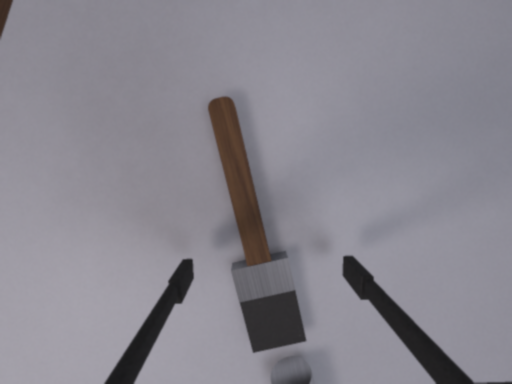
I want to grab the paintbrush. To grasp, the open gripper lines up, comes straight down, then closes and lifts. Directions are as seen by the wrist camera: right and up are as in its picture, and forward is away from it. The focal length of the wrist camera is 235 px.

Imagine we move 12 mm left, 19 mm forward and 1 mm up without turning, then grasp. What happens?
It's held firmly, and lifts cleanly.

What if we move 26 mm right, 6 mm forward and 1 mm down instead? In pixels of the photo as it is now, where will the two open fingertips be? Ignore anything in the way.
[233, 267] and [375, 264]

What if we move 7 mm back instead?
[190, 272] and [346, 269]

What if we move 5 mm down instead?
[194, 276] and [342, 273]

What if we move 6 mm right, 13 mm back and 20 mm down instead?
[197, 308] and [359, 304]

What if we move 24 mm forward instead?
[201, 258] and [331, 256]

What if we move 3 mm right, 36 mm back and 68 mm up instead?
[181, 159] and [373, 157]

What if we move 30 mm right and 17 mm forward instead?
[239, 261] and [373, 258]
